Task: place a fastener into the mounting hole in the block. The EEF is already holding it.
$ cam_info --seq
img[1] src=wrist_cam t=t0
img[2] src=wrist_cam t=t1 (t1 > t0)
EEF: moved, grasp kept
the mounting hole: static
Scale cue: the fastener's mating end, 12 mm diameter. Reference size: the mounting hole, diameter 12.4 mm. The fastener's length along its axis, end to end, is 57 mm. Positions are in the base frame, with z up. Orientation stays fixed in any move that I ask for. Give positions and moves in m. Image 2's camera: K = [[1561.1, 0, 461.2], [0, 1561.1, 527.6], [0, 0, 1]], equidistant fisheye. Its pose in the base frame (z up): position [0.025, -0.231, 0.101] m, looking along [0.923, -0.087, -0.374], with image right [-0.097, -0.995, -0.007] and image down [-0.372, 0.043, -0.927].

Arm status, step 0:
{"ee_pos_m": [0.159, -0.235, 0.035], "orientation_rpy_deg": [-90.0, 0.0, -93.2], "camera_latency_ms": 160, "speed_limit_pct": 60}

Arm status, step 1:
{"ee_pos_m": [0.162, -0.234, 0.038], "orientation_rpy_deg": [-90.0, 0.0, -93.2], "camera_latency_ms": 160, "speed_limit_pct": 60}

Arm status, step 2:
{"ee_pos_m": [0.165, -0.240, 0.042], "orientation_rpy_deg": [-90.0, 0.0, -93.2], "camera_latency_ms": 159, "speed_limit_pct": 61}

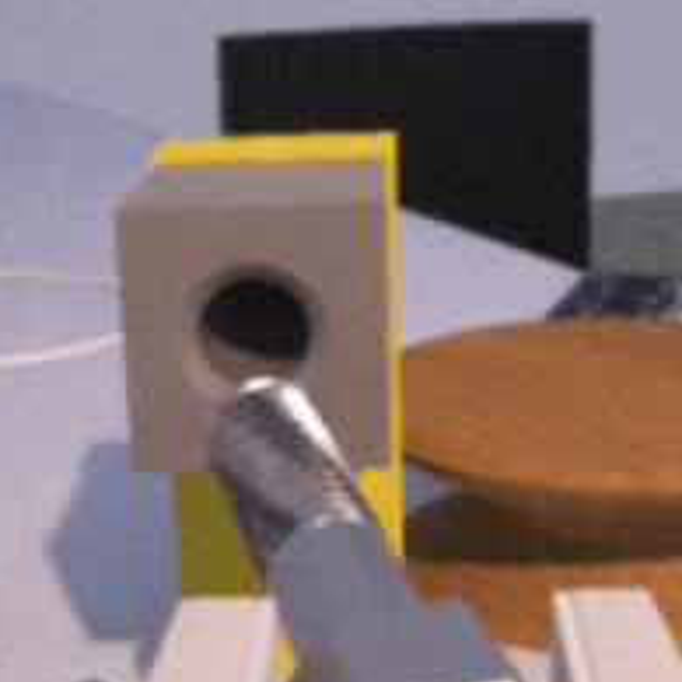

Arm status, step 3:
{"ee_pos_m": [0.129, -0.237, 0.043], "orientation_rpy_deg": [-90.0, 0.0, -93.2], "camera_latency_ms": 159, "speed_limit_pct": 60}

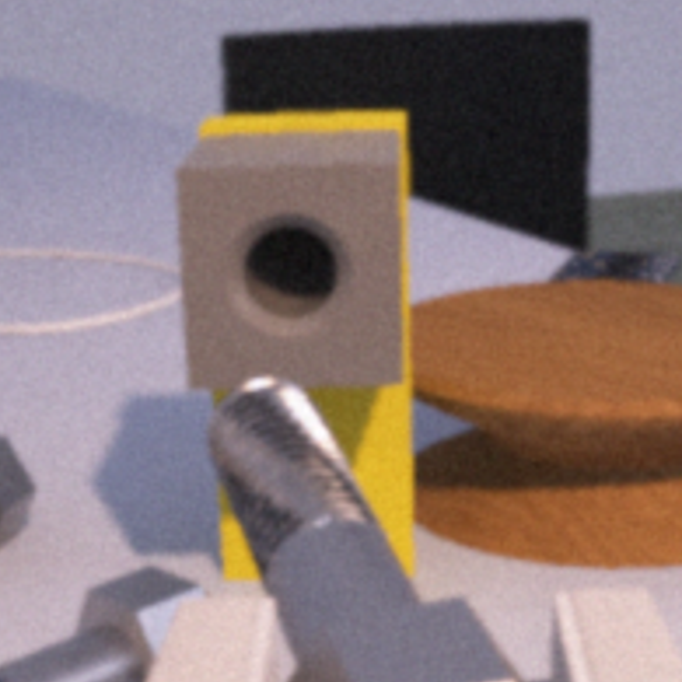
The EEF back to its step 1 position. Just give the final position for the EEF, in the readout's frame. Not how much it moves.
[0.162, -0.234, 0.038]
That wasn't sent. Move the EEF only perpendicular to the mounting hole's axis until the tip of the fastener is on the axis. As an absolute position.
[0.129, -0.237, 0.048]
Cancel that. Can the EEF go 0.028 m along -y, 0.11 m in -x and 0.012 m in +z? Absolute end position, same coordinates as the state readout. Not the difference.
[0.019, -0.265, 0.055]
